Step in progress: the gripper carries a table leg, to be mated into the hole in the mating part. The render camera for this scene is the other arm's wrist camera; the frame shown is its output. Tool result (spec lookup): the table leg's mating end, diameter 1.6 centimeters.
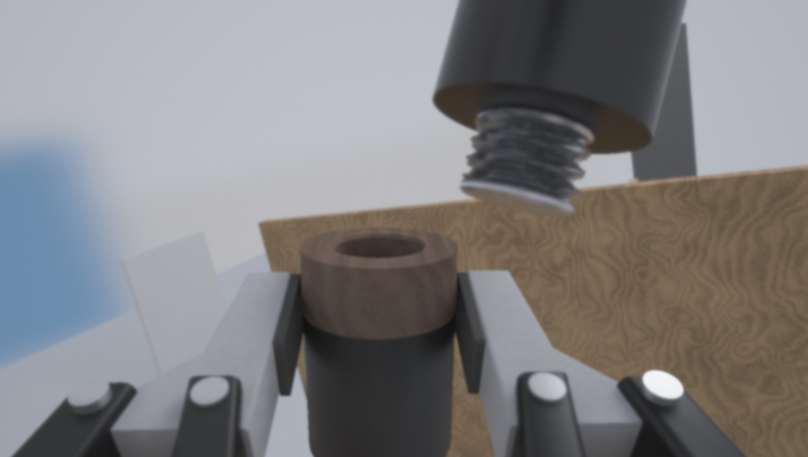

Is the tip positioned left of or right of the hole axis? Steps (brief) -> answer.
Tip at (514, 204), hole at (379, 244)
Gap along the axis ≈ 12.0 mm
Pushed straight in, it lands at (509, 288)
Its miss has a component of 128.3 px right
Scale that way ≈ 6.16 px/mm
Offset = 128.3 / 6.16 = 20.8 mm
=> Right
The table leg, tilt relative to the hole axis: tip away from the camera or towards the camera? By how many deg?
14° towards
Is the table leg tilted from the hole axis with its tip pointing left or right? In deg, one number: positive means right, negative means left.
-13
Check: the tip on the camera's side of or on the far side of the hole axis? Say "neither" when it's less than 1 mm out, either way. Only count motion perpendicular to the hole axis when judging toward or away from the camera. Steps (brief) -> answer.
Tip at (514, 204), hole at (379, 244)
Gap along the axis ≈ 12.0 mm
Pushed straight in, it lands at (509, 288)
Its miss has a component of 39.4 px towards the camera
Scale that way ≈ 1.79 px/mm
Offset = 39.4 / 1.79 = 22.0 mm
=> Camera's side
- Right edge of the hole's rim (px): (423, 245)
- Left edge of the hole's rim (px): (335, 243)
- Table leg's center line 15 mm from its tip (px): (542, 95)
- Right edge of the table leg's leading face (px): (568, 217)
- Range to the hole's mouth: 9.2 cm
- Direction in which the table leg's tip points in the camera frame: [-0.25, 0.97, 0.01]
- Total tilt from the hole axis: 19°
